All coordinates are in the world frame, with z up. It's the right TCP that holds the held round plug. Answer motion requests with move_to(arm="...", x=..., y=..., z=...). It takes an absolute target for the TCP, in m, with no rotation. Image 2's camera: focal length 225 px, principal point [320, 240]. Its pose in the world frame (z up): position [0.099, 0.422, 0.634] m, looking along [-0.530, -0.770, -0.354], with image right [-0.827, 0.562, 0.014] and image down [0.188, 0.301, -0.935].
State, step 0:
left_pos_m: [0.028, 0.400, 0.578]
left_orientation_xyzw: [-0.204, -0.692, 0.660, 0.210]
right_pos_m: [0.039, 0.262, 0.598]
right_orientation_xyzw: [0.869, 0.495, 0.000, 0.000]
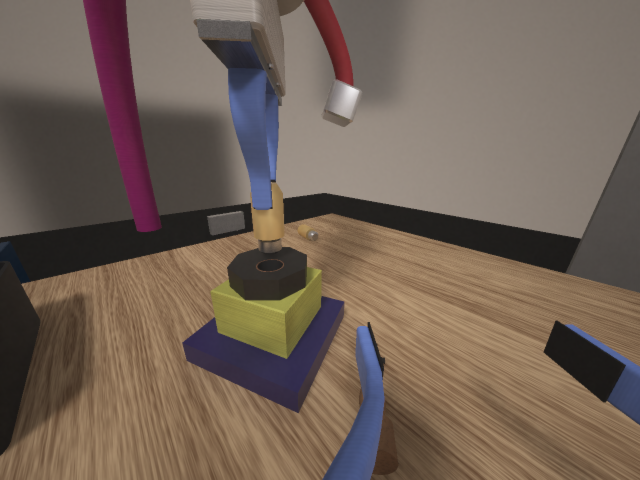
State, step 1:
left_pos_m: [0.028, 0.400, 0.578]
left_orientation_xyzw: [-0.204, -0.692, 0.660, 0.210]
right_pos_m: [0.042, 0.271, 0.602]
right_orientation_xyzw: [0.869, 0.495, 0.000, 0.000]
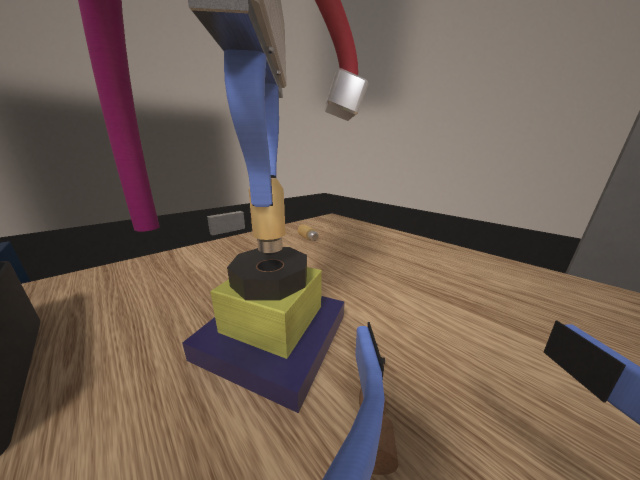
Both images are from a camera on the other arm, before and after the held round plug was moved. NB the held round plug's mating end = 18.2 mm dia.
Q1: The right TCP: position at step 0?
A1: [0.039, 0.262, 0.598]
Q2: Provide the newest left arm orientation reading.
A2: [-0.204, -0.692, 0.660, 0.210]
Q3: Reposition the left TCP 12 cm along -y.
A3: move_to(arm="left", x=0.028, y=0.280, z=0.578)
